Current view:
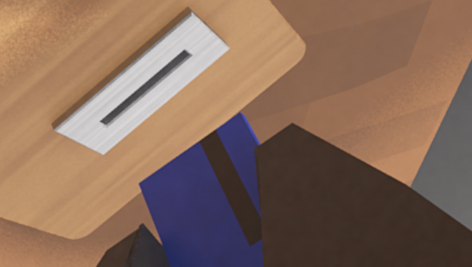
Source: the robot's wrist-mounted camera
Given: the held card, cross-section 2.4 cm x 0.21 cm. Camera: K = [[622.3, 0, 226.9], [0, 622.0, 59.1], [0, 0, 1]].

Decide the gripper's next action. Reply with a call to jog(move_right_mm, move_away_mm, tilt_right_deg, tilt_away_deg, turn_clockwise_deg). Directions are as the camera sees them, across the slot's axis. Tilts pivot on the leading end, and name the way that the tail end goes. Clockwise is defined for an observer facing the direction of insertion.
jog(-2.3, 3.8, 3, -5, -1)
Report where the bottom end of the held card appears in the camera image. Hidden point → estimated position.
(190, 149)
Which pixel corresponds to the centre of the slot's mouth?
(145, 89)
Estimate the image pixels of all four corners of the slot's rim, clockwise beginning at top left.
(99, 122), (184, 50), (190, 55), (106, 126)
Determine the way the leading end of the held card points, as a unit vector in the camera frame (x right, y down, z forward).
[-0.40, -0.71, 0.57]
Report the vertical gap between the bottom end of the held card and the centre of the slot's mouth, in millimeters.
21.9
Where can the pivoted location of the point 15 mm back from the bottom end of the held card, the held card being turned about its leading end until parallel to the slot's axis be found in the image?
(225, 212)
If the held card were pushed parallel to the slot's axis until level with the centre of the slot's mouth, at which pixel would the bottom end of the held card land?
(149, 73)
